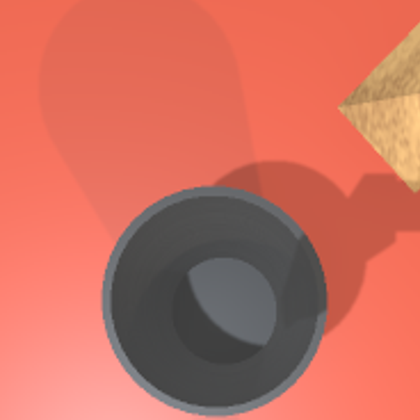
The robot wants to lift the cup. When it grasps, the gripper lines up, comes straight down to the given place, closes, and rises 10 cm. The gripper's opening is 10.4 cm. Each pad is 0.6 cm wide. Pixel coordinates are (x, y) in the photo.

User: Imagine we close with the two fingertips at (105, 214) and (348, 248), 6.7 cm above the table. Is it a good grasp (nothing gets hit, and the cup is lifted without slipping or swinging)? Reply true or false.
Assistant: false
